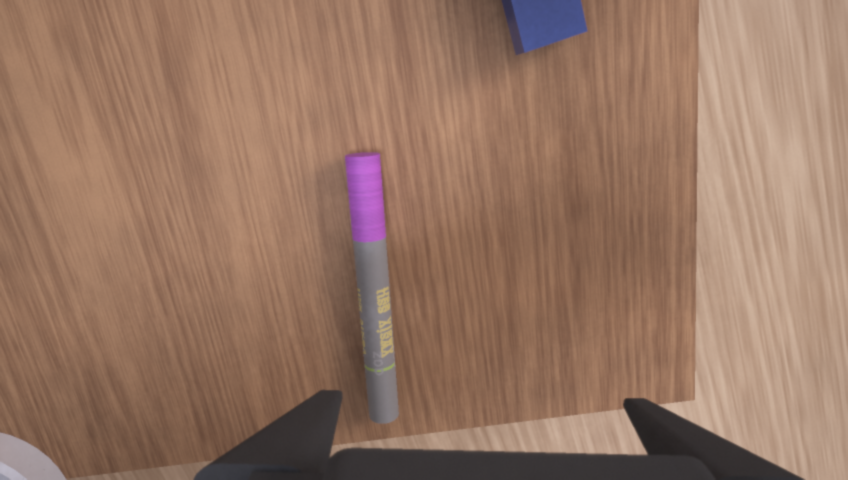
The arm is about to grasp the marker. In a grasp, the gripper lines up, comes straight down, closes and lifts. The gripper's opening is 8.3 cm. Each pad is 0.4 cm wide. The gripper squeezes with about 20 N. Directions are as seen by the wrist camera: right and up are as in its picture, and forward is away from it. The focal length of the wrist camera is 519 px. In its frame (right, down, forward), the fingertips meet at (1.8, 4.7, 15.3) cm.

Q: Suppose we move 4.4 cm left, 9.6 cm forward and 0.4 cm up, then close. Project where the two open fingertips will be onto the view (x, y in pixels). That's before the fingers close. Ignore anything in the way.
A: (283, 327) and (455, 332)

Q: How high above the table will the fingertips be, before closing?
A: 2.3 cm

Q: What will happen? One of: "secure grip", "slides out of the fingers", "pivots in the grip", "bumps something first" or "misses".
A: misses

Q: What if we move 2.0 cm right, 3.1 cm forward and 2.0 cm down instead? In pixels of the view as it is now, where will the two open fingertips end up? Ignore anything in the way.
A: (413, 426) and (646, 432)

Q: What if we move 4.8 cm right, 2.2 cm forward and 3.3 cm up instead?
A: (496, 279) and (741, 286)

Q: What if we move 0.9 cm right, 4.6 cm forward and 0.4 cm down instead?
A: (385, 369) and (601, 375)

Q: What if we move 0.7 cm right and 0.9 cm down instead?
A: (364, 426) and (645, 433)

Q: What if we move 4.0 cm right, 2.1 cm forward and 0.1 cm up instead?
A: (471, 372) and (717, 379)

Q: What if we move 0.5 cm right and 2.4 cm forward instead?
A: (368, 373) and (610, 380)
